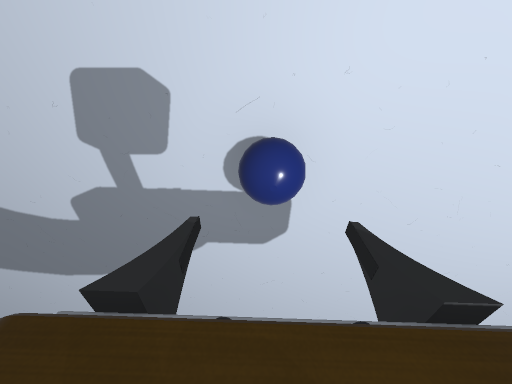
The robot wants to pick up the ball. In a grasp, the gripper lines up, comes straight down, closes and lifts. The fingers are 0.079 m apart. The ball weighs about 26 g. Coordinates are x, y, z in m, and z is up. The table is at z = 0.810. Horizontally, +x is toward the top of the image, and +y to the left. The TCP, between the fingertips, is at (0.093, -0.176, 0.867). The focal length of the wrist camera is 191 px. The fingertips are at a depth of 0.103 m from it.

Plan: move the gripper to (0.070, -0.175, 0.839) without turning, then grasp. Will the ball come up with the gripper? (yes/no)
no
